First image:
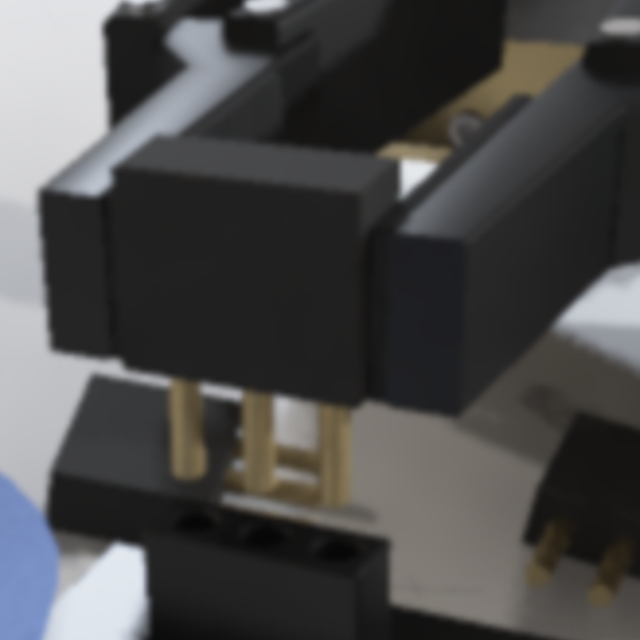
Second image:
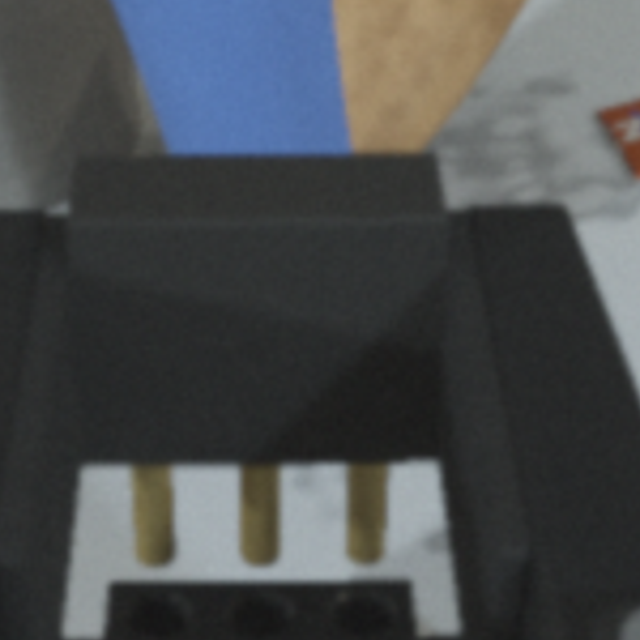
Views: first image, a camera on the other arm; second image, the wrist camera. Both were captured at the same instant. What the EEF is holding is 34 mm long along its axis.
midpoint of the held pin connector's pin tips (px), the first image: (260, 485)
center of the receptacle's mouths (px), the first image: (264, 533)
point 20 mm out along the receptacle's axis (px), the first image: (260, 354)
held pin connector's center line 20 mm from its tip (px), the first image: (256, 300)
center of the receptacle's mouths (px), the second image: (260, 613)
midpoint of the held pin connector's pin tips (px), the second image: (260, 554)
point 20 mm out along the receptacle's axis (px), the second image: (258, 418)
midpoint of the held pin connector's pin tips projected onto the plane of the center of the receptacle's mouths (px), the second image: (261, 608)
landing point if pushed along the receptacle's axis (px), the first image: (261, 536)

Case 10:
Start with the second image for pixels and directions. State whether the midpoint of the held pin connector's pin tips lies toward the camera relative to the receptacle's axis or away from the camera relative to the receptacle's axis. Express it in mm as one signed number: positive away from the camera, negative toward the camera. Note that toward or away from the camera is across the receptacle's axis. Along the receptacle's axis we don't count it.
1

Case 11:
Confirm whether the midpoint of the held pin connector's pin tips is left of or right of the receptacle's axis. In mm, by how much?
0 mm

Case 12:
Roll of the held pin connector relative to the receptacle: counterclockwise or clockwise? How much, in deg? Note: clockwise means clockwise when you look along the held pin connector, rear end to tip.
0°
